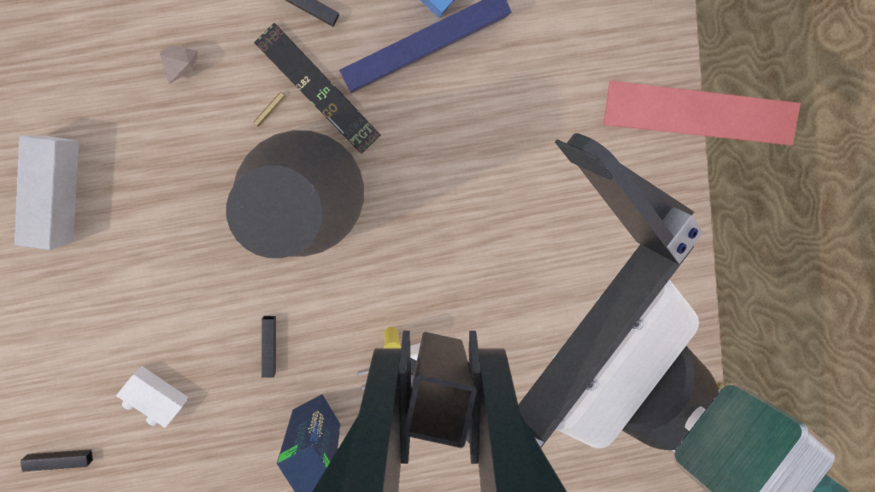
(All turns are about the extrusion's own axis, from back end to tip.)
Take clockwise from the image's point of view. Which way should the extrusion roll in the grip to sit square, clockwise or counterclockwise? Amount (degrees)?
12.3 degrees counterclockwise
